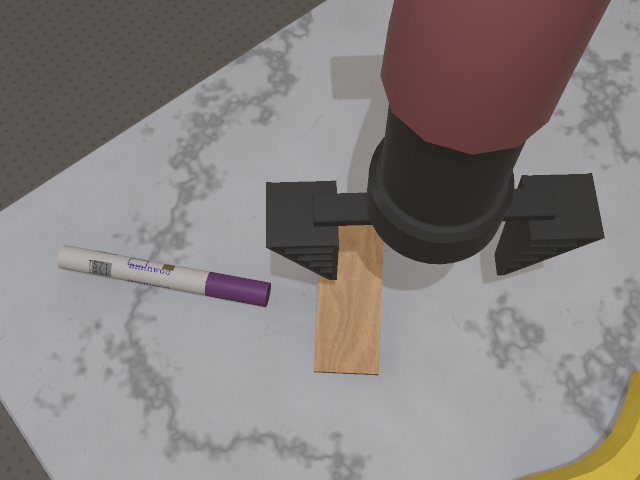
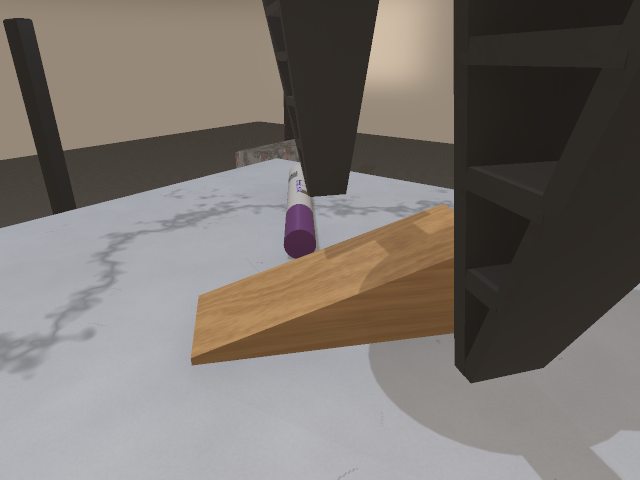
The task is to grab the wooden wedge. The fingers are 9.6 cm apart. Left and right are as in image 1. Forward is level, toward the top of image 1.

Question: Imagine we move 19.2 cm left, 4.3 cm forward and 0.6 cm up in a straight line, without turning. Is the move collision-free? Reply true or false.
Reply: true
